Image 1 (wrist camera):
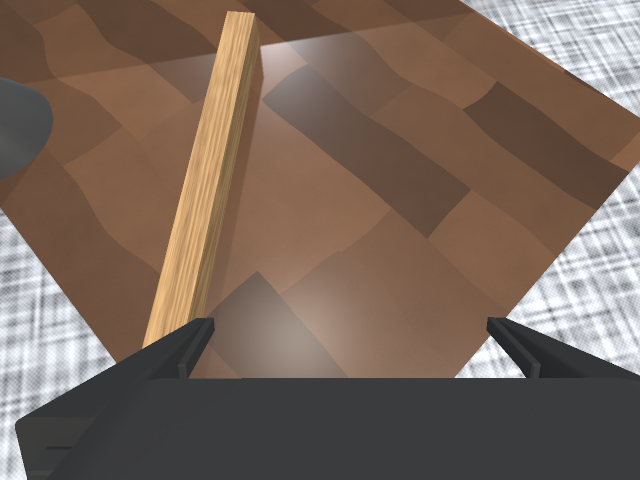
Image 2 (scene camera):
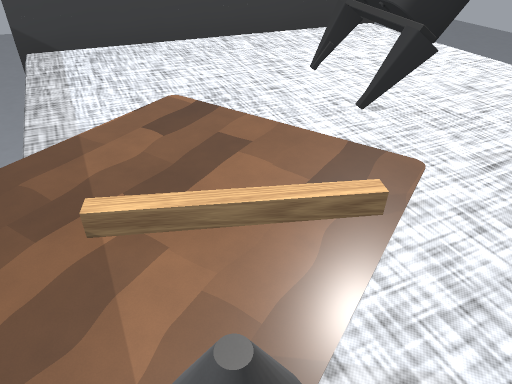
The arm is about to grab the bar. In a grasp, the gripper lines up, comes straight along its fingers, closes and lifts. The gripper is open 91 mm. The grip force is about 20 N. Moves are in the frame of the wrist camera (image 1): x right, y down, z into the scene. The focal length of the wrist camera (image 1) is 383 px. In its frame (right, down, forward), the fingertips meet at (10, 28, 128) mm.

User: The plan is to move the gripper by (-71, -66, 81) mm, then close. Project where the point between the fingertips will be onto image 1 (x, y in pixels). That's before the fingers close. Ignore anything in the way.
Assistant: (208, 170)

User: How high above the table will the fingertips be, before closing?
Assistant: 19 mm

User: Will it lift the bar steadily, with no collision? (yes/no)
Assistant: yes

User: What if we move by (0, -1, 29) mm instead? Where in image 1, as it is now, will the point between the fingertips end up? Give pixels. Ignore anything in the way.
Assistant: (344, 305)

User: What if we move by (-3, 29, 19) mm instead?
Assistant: (337, 389)
